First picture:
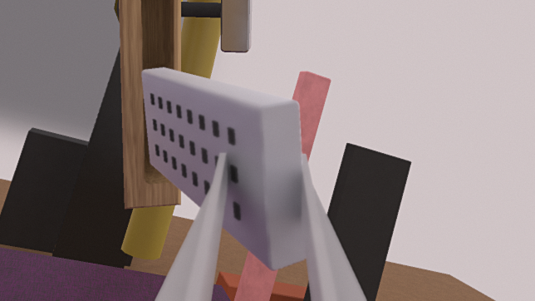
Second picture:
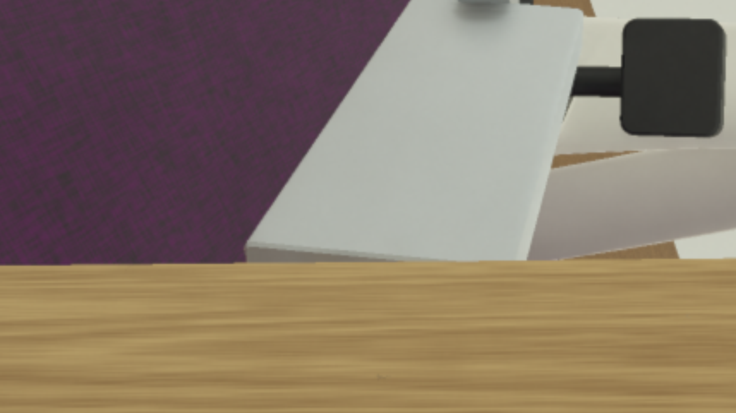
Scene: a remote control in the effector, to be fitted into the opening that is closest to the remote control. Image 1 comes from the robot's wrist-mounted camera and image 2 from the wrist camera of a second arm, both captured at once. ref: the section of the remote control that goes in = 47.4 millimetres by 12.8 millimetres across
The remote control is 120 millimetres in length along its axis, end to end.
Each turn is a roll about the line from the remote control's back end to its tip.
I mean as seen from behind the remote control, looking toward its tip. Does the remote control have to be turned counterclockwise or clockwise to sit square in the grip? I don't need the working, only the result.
Clockwise

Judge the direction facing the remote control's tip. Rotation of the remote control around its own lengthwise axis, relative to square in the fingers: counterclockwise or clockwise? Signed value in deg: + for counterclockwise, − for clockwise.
-5

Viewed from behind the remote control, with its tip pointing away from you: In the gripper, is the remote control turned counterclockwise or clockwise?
Counterclockwise
